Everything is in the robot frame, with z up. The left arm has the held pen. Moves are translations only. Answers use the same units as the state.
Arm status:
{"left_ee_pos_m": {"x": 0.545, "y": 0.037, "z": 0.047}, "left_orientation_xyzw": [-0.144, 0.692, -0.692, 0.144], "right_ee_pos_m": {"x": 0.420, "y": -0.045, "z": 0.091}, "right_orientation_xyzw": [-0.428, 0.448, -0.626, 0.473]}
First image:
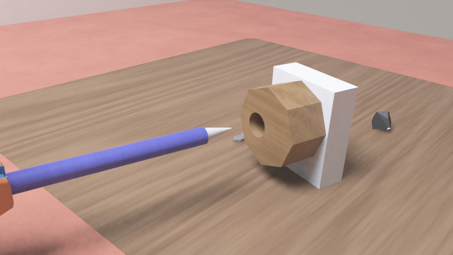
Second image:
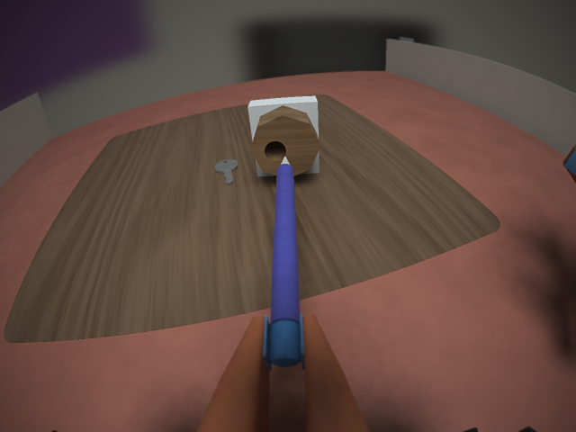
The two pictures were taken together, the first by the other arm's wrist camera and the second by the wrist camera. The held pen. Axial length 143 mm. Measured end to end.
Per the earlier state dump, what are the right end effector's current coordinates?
{"x": 0.420, "y": -0.045, "z": 0.091}
